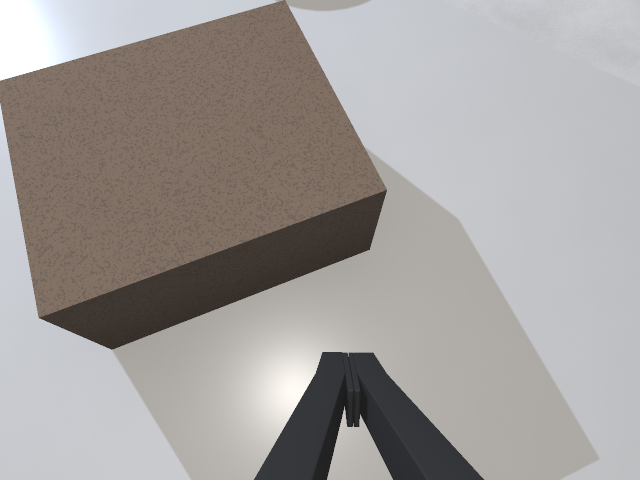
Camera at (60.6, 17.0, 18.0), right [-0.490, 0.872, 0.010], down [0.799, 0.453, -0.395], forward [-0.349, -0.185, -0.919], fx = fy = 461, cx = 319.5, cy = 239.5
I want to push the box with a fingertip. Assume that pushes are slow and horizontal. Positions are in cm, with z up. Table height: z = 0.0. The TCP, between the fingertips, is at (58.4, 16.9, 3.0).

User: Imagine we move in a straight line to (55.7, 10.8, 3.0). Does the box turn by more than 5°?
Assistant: No

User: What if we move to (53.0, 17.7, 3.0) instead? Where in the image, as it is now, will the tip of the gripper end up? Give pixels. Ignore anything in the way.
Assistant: (436, 243)
